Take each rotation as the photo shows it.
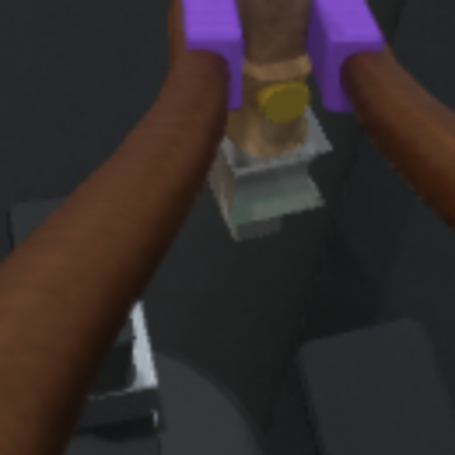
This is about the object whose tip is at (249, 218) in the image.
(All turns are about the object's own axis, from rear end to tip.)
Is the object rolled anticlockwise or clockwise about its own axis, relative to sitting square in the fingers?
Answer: Anticlockwise
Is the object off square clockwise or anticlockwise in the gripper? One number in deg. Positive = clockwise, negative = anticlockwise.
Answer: -16
